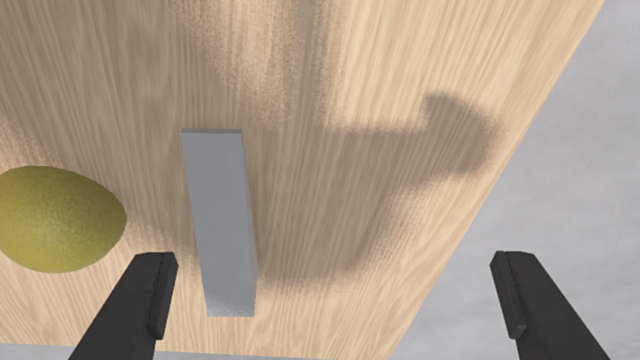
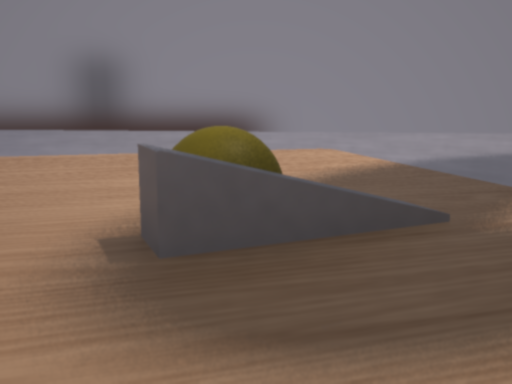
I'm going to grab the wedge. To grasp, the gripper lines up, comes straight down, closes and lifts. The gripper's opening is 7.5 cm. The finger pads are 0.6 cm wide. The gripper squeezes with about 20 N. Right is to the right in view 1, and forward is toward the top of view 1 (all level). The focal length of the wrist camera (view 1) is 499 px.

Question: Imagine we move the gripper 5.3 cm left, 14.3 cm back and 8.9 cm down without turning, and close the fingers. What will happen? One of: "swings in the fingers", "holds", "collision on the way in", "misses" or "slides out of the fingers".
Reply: holds
